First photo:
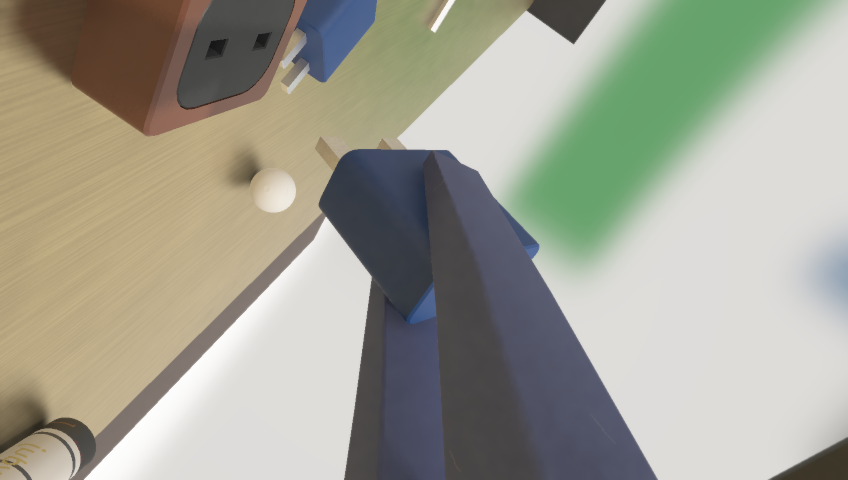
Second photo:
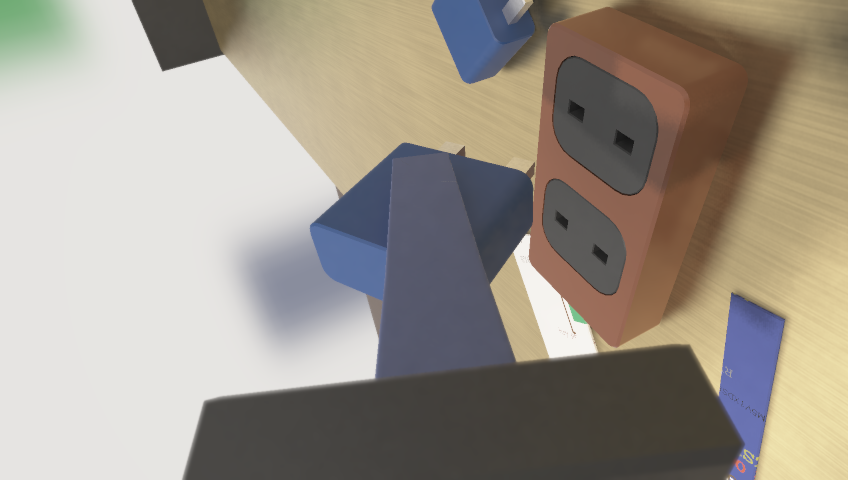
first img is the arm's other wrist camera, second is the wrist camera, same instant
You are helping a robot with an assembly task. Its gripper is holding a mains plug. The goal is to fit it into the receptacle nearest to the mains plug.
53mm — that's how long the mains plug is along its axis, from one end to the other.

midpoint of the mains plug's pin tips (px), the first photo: (357, 142)
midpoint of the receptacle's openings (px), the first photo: (241, 45)
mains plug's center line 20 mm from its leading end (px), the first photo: (399, 189)
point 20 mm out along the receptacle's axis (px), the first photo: (302, 88)
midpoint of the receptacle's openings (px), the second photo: (598, 126)
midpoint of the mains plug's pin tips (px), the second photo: (489, 156)
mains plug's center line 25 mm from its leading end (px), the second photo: (444, 205)
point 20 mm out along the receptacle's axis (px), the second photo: (546, 146)
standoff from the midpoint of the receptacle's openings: 40.0 mm
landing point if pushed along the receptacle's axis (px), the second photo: (599, 114)
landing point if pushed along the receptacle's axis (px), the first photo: (237, 57)
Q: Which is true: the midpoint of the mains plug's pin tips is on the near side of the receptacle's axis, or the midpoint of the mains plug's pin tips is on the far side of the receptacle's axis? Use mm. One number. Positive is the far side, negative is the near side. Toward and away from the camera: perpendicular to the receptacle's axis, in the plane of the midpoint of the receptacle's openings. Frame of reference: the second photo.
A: -2.2
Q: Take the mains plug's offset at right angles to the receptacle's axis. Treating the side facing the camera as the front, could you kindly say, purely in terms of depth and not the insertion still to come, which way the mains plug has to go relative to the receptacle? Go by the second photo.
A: Toward the back
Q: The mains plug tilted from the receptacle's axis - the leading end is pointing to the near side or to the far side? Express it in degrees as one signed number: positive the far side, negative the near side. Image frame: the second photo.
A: 23
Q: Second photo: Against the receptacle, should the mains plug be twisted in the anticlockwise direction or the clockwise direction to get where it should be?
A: clockwise
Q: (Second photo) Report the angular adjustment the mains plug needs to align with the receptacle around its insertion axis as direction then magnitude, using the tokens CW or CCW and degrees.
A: CW 3
